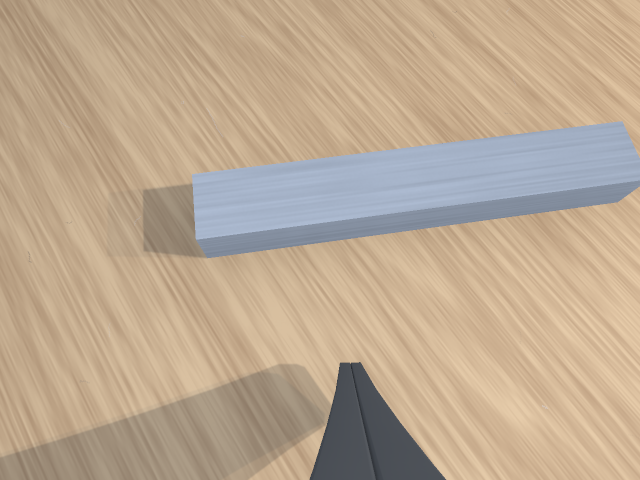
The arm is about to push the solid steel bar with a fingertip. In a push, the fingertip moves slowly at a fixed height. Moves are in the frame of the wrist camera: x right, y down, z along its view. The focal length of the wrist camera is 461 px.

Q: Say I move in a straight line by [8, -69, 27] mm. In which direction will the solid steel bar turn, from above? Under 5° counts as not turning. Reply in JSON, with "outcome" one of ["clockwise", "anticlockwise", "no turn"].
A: {"outcome": "clockwise"}

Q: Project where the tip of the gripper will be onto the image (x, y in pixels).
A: [366, 166]

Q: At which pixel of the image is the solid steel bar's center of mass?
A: [417, 189]
